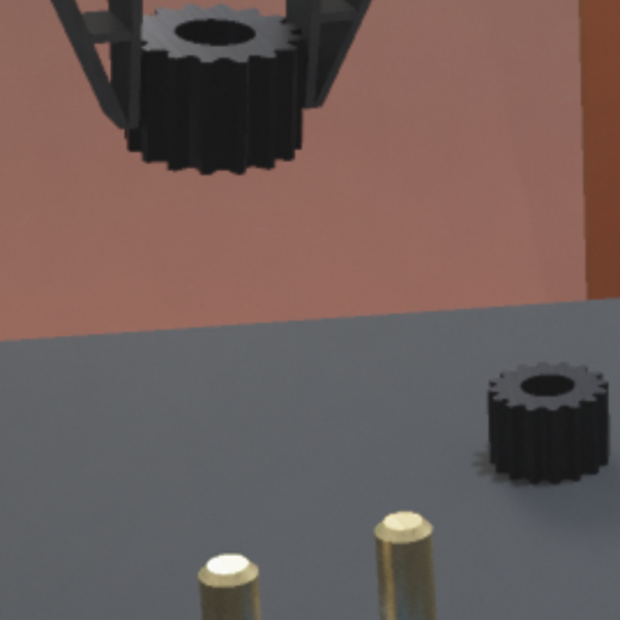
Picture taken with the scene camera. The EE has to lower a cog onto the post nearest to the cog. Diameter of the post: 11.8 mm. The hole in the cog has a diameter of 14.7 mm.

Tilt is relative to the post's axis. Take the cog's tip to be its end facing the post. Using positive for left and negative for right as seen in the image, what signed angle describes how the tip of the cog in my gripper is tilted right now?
5°

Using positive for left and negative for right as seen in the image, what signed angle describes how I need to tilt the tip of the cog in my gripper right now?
-5°

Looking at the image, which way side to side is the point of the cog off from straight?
Left

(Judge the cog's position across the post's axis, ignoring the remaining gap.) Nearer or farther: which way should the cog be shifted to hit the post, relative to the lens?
Farther

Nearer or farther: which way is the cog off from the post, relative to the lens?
Nearer

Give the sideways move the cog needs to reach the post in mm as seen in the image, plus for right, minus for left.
-4.0 mm

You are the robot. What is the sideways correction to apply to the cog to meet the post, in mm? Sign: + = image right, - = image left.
-4.0 mm

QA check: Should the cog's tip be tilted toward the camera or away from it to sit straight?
The tip should be tilted 3° toward the camera.

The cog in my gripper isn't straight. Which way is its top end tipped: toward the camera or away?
Toward the camera.

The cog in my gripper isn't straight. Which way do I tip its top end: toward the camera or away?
Away from the camera.
